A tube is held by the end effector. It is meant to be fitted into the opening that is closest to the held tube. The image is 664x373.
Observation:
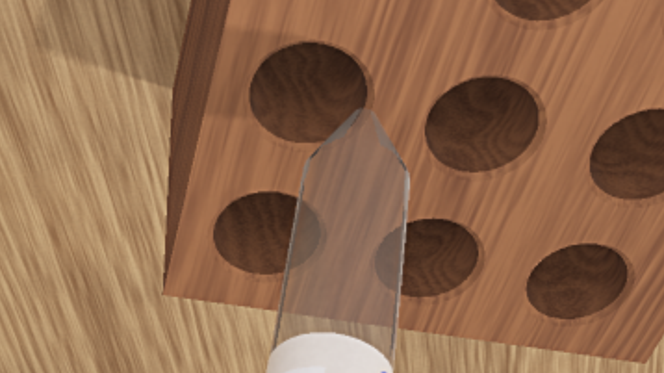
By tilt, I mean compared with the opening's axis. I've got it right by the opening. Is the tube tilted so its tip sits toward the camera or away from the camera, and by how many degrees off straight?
Tip toward the camera, 4°
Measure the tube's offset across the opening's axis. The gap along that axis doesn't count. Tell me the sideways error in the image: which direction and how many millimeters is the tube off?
Right, 8.6 mm
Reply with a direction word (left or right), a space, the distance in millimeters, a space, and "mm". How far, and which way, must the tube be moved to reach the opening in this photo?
left 8.6 mm
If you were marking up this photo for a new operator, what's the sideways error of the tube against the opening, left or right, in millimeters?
Right, 8.6 mm
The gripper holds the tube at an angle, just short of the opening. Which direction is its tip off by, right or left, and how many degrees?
Right, 11 degrees
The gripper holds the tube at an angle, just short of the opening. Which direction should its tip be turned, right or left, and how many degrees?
Left, 11 degrees
